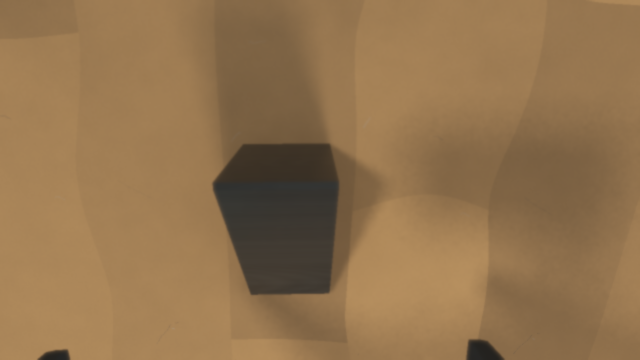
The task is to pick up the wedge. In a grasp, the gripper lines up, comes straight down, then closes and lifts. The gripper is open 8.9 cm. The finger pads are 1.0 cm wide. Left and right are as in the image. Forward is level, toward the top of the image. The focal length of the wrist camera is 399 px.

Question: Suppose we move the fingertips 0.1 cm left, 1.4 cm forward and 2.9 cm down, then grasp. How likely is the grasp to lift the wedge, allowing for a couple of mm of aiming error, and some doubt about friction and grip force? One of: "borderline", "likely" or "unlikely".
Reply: unlikely

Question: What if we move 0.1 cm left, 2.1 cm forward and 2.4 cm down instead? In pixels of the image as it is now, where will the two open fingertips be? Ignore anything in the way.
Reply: (106, 235) and (440, 228)

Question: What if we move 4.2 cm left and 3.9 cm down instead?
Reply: (6, 276) and (290, 270)
